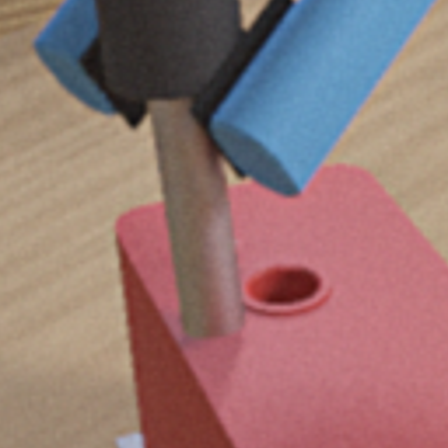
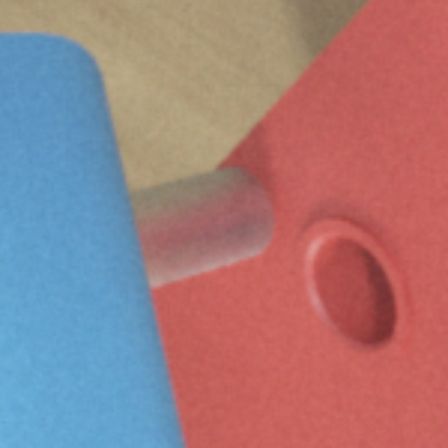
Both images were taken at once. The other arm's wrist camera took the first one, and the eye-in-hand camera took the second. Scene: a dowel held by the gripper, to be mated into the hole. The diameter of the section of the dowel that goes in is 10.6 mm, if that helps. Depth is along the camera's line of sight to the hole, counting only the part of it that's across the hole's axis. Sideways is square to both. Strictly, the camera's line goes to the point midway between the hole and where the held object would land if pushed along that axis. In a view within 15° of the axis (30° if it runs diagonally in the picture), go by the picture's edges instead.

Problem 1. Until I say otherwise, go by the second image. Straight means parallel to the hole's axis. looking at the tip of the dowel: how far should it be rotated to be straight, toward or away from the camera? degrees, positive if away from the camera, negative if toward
-7°
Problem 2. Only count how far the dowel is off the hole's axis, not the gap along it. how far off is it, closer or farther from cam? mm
farther, 11.2 mm
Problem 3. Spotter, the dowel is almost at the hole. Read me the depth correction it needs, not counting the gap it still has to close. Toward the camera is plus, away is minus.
+11.2 mm
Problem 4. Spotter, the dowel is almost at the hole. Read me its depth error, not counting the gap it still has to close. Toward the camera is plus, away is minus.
-11.2 mm
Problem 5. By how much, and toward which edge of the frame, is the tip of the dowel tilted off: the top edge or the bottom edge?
2° toward the bottom edge
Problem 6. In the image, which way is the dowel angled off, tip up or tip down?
Tip down
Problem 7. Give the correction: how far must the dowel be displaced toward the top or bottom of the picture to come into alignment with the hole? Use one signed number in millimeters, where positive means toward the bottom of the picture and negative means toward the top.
+12.4 mm
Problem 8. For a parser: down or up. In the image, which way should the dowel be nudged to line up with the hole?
down
